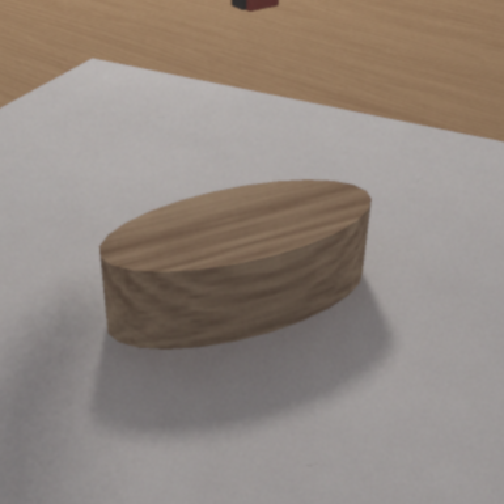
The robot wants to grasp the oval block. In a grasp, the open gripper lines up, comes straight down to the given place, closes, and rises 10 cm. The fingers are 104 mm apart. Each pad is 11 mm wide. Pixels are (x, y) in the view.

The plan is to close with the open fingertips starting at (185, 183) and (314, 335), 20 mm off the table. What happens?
It's held firmly, and lifts cleanly.
